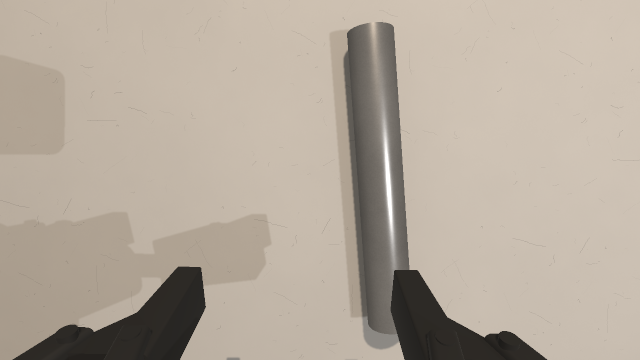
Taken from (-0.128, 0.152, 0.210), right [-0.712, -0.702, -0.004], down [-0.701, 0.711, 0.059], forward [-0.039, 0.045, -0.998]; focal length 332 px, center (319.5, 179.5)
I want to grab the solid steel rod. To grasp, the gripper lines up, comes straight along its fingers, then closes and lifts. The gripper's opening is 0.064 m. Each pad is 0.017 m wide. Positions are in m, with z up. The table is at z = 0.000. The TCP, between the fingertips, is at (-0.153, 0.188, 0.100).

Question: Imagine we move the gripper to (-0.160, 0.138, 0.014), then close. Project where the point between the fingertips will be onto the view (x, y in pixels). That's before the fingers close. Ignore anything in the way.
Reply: (375, 183)

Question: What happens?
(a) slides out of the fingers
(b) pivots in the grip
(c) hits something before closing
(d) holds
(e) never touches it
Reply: d

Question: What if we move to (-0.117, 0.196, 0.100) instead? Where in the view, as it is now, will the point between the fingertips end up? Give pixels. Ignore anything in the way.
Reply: (205, 231)
